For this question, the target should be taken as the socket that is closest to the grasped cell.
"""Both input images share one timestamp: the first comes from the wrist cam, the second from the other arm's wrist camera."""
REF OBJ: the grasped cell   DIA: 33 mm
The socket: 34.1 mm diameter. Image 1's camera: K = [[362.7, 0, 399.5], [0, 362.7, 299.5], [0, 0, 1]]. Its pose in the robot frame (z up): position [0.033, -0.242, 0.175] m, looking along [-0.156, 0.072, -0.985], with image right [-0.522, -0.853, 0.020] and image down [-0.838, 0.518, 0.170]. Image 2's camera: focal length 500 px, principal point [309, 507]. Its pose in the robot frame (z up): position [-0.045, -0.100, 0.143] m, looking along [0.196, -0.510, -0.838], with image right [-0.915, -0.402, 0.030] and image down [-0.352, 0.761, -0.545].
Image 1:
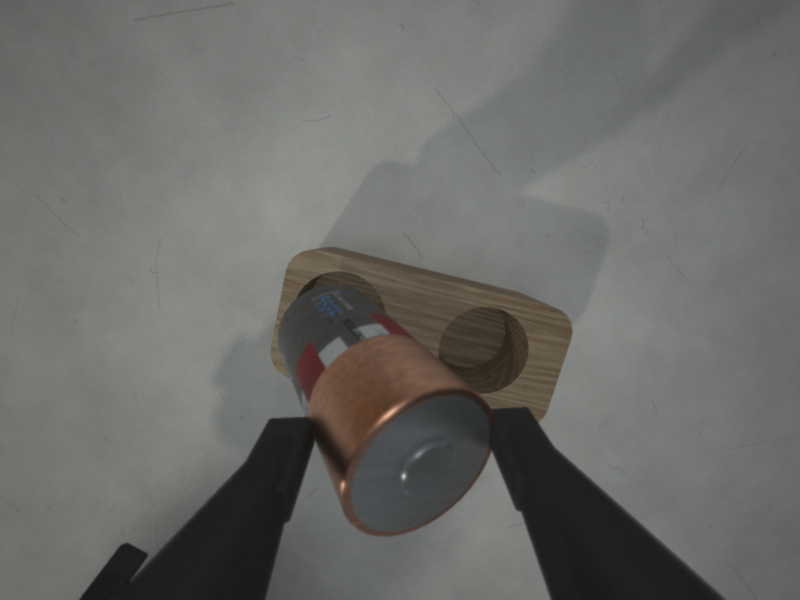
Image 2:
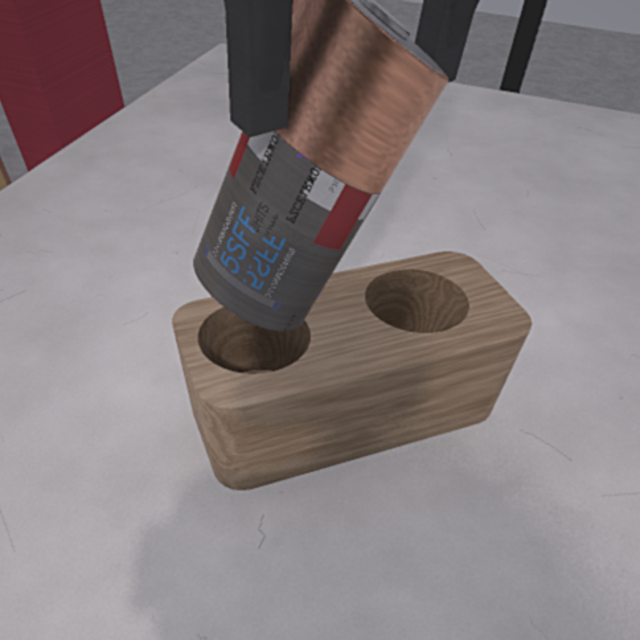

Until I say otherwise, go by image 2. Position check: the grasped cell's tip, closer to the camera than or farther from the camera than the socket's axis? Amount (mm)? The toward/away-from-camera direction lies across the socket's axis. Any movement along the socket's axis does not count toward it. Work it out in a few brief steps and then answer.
Image 2: tip at [250, 289], socket at [254, 334]
Image 1: tip at [330, 332], socket at [339, 317]
Let g be the gap along the axis, d the offset away from image 2's camera, and s the offset to the right in image 2
s ≈ -0.1 mm
In image 2 it looks 11.7 mm out along the axis: 0.79 g + 0.61 d = 11.7
In image 1 it looks 5.5 mm out along the axis: 0.26 g - 0.96 d - 0.09 s = 5.5
Solving: g = 15.9 mm, d = -1.4 mm
=> closer, 1.4 mm

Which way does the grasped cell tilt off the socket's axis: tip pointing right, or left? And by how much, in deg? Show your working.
Tip at [250, 289]
50 mm back along its center line: [351, 85]
If it were straight, that would be at [233, 50]
The difference has a component of 119.0 px right
At about 5.03 px/mm, that's 119.0 / 5.03 = 23.7 mm
Its tail end leans asin(23.7 / 50) = 28° that way, so its tip points left
=> left, 28°

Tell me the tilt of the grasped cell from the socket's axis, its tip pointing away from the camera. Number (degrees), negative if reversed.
-3
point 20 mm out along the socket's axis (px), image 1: [330, 331]
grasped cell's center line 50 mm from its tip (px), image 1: [400, 428]
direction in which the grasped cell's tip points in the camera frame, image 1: [-0.45, -0.33, 0.83]
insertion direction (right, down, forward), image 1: [-0.02, -0.17, 0.99]
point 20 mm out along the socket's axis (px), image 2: [250, 272]
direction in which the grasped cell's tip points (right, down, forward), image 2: [-0.49, 0.55, 0.67]
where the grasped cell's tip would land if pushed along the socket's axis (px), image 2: [254, 338]
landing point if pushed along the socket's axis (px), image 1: [337, 320]
